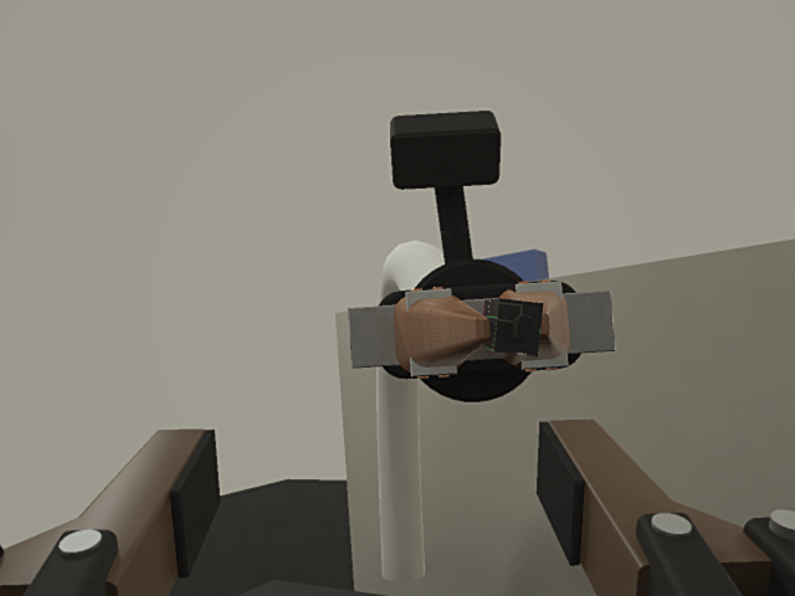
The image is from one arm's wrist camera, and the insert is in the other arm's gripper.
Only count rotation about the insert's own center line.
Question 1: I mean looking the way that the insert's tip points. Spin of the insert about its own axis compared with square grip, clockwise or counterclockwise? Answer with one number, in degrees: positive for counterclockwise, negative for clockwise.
11

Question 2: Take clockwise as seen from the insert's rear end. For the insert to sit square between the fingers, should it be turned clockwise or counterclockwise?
Clockwise
